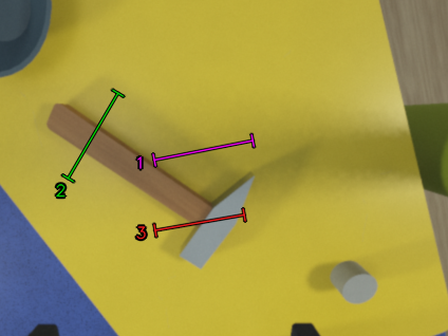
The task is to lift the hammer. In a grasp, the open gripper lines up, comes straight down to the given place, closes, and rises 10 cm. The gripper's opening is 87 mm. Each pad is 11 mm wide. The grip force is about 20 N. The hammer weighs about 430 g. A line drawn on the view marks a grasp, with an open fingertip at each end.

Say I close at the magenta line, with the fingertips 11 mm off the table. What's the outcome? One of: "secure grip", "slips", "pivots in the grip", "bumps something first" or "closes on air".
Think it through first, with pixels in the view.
Open fingertips: (154, 160) and (252, 140)
Way in: a finger hits the hammer at (144, 161).
Answer: bumps something first
